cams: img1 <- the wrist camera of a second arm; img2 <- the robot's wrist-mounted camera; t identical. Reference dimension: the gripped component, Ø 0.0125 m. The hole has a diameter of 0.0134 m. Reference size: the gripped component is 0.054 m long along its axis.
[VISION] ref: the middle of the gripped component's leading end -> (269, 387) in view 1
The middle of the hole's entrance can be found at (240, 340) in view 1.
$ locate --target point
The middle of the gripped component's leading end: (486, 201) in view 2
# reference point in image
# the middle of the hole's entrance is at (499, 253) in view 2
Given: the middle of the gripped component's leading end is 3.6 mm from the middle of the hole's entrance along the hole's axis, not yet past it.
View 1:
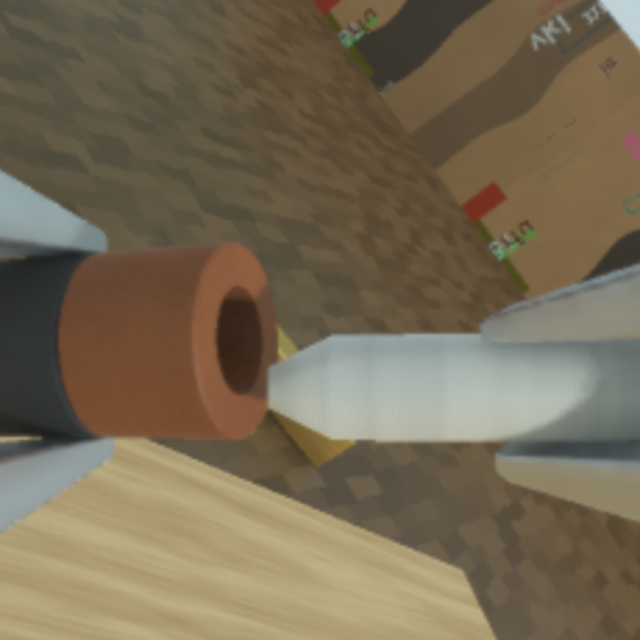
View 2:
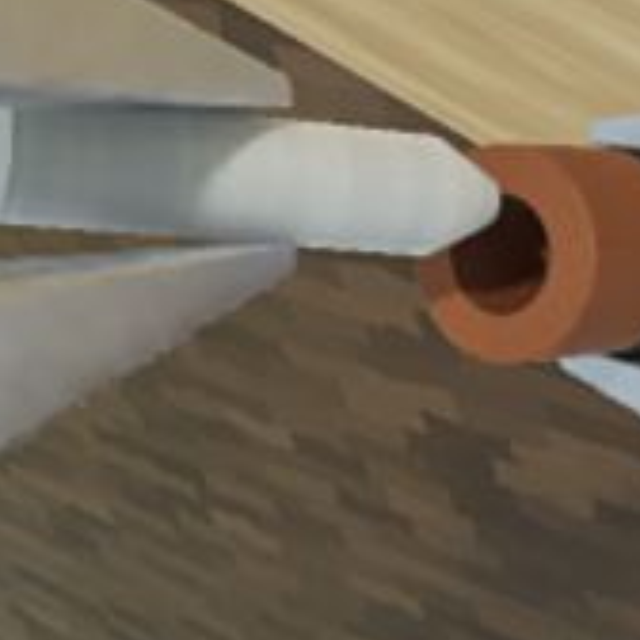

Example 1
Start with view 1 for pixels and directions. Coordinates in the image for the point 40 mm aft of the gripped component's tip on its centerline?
(624, 387)
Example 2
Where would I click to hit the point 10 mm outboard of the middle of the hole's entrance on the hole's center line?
(317, 338)
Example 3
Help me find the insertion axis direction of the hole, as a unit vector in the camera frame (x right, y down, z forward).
[-0.85, 0.02, 0.52]
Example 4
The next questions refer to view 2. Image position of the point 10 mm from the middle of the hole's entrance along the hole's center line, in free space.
(441, 256)
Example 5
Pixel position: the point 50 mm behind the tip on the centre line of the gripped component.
(36, 158)
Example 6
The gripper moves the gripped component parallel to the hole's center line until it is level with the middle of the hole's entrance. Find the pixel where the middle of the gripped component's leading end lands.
(506, 201)
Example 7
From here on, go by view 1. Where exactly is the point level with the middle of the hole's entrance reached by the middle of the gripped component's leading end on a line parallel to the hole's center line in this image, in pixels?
(241, 388)
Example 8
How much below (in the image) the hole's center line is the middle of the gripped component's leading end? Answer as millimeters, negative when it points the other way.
5.8
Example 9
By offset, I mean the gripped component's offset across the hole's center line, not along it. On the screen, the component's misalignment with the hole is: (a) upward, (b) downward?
(b) downward
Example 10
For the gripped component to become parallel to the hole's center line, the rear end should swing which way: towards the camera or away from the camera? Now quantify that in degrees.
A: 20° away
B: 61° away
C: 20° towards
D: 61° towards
C
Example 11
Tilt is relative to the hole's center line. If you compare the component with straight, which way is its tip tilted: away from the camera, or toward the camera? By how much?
Toward the camera, 20 degrees
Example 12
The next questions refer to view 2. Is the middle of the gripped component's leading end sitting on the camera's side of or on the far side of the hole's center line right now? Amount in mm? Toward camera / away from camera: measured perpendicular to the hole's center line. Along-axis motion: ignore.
camera's side, 1.1 mm
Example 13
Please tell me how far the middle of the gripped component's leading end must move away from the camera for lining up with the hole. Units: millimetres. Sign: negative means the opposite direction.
1.1
